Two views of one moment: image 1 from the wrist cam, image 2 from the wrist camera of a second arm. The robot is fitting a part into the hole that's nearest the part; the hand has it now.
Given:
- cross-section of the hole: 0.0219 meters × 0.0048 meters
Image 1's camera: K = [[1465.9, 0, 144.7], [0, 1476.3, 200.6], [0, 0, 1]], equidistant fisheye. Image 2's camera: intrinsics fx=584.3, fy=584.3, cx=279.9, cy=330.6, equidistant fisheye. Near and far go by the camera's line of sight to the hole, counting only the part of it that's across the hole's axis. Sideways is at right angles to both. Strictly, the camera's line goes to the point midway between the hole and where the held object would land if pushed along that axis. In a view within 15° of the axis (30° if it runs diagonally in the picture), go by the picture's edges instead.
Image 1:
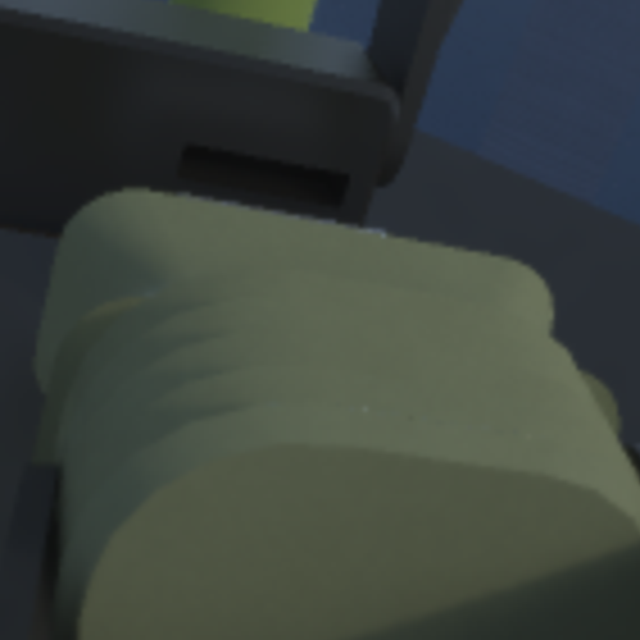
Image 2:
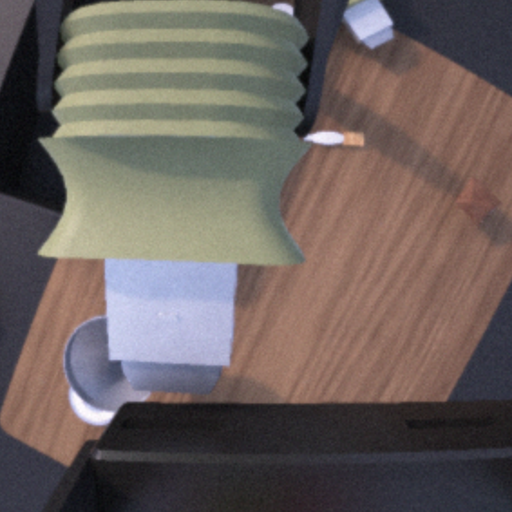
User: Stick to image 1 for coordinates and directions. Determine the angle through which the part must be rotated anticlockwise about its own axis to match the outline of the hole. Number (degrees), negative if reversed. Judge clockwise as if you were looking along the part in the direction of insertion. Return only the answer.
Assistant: -1
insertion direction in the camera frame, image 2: [0.00, 0.96, 0.27]
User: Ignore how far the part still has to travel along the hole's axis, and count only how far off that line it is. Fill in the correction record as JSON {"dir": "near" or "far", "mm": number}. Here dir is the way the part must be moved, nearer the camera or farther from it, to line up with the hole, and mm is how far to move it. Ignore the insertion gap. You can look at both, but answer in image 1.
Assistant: {"dir": "near", "mm": 2.3}
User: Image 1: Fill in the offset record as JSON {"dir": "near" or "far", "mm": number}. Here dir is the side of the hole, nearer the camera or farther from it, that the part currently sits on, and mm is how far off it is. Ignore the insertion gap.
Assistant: {"dir": "far", "mm": 2.3}
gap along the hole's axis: 6.9 mm
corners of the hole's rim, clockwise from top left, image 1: [184, 142], [351, 174], [340, 208], [175, 178]
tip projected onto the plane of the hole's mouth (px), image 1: [256, 197]
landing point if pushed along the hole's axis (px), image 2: [174, 419]
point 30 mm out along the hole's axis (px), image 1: [310, 290]
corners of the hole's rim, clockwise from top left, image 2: [124, 419], [222, 420], [220, 430], [119, 428]
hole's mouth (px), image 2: [171, 424]
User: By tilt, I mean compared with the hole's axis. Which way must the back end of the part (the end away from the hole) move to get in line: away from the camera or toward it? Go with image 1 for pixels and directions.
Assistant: Away from the camera
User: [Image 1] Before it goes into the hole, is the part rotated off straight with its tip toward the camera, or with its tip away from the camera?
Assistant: It's rotated with its tip away from the camera.
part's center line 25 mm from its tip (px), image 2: [172, 275]
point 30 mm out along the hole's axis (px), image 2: [162, 287]
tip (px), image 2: [172, 389]
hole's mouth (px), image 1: [264, 176]
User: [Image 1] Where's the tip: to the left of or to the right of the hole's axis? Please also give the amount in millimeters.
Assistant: 1.9 mm left
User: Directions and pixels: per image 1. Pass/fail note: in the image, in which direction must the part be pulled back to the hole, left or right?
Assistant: Right
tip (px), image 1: [265, 221]
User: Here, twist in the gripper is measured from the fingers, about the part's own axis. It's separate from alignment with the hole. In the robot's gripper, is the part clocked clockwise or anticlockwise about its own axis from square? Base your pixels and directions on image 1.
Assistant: clockwise
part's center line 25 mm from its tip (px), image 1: [292, 319]
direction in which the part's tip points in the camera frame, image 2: [-0.05, 0.96, 0.27]
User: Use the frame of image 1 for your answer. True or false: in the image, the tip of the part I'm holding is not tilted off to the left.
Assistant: True
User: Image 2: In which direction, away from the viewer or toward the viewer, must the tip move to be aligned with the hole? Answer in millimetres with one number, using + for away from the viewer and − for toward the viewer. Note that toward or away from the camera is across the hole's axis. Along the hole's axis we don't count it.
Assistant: -2.9
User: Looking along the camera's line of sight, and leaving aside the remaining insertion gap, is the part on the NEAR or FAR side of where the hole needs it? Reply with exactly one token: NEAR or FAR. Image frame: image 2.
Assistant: FAR
